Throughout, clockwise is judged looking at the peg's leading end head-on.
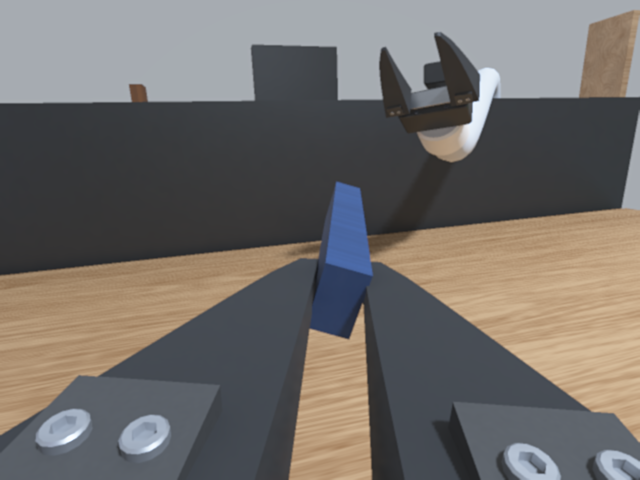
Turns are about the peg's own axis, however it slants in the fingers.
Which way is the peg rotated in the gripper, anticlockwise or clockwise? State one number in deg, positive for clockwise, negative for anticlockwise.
-14
